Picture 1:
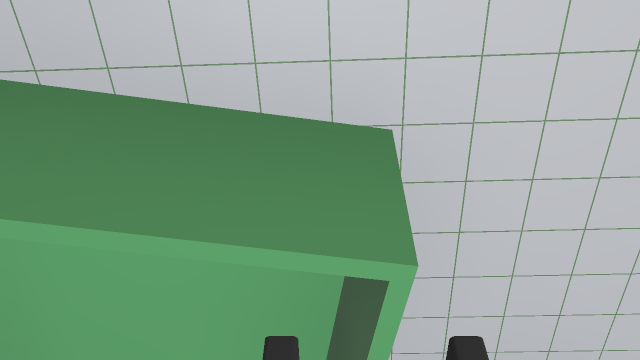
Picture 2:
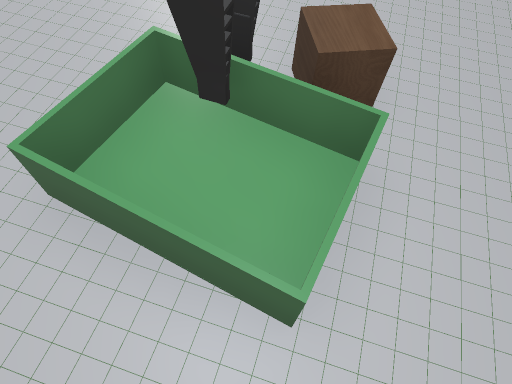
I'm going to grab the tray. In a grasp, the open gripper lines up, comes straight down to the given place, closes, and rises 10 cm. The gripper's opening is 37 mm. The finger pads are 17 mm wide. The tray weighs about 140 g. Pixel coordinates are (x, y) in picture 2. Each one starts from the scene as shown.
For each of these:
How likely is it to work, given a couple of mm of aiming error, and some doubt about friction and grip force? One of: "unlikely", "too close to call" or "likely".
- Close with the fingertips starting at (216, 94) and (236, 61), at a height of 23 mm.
likely
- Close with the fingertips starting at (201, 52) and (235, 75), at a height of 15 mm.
unlikely
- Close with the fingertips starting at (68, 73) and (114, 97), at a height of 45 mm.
too close to call
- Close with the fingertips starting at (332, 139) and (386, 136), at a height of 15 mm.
unlikely
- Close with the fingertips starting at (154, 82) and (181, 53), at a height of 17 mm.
unlikely
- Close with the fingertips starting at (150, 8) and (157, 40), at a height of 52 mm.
unlikely
